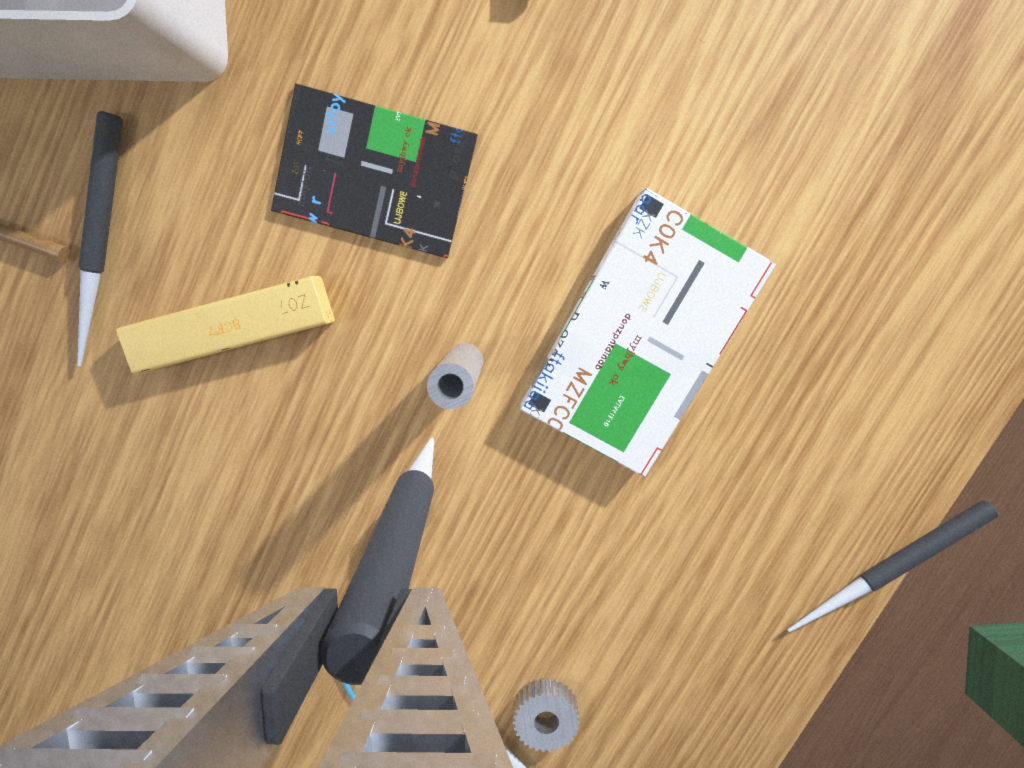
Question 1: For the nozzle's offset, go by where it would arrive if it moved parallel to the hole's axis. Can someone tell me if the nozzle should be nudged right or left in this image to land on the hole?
It should be nudged right.
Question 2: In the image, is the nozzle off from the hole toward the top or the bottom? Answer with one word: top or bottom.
bottom
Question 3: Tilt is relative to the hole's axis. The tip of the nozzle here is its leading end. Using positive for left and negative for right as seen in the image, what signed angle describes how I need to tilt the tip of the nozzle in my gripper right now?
-2°
